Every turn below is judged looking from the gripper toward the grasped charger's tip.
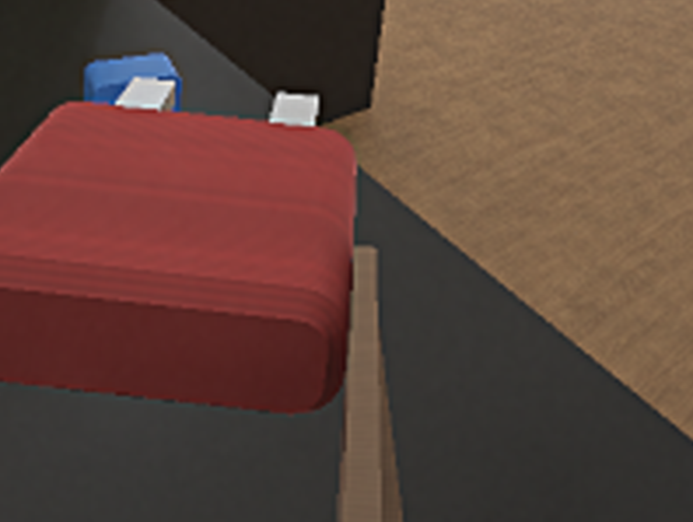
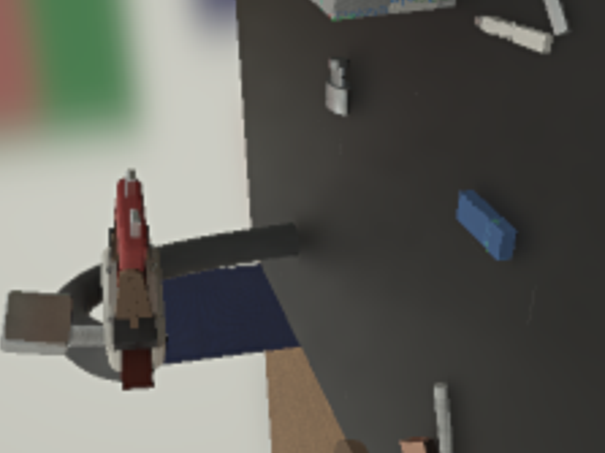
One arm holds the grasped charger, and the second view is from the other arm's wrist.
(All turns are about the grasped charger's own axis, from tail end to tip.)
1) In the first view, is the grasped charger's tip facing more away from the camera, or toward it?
Away

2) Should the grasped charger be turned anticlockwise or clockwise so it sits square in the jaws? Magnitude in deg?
Anticlockwise, 1.8°
